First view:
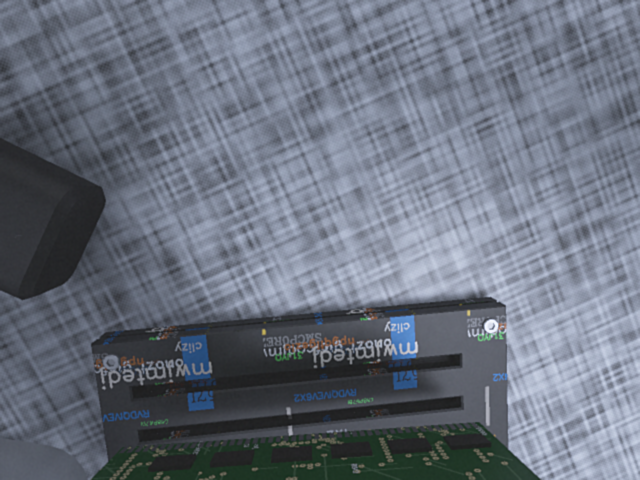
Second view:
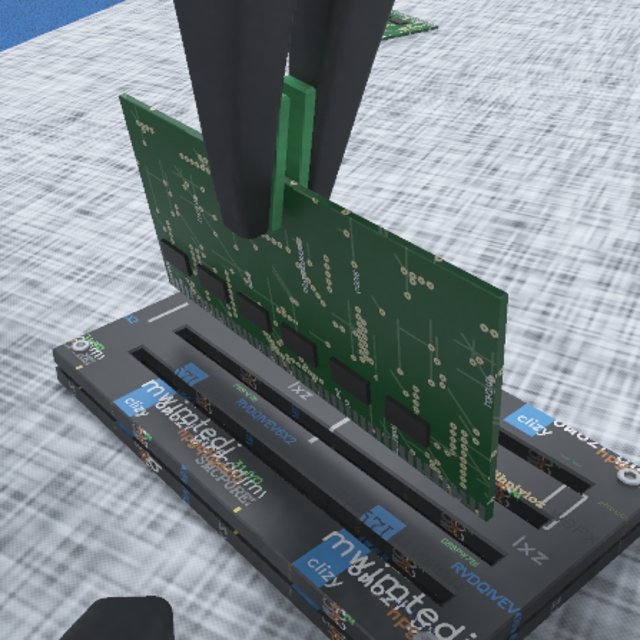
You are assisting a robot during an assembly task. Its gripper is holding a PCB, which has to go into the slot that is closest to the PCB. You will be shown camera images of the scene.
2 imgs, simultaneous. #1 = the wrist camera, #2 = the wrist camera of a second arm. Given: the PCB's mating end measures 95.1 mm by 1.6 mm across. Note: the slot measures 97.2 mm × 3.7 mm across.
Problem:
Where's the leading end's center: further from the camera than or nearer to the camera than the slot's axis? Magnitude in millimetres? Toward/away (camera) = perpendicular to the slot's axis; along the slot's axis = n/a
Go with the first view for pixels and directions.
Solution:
nearer, 2.8 mm
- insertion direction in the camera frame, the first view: [-0.07, -0.12, 0.99]
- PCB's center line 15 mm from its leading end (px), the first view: x=302, y=463

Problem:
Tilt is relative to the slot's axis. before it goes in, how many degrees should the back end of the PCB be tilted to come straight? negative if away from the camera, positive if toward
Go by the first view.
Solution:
-10°

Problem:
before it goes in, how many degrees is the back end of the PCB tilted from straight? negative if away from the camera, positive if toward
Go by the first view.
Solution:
+10°
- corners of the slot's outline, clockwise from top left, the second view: x=175, y=331, x=187, y=326, x=501, y=551, x=488, y=562
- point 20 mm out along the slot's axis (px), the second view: x=312, y=348
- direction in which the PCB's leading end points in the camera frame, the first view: [-0.03, 0.06, 1.00]

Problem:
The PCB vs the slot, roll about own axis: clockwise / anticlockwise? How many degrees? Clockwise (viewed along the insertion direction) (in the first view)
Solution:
clockwise, 1°
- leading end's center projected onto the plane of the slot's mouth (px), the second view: x=302, y=429

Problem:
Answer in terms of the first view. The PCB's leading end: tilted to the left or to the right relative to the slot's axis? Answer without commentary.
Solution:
right

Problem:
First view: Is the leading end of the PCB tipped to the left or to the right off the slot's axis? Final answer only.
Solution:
right
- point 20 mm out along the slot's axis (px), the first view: x=306, y=462
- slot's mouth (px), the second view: x=311, y=423
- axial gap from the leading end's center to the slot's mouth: 13.5 mm
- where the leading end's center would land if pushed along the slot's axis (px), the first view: x=301, y=410
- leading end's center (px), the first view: x=303, y=437
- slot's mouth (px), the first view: x=303, y=419
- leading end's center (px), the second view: x=302, y=380
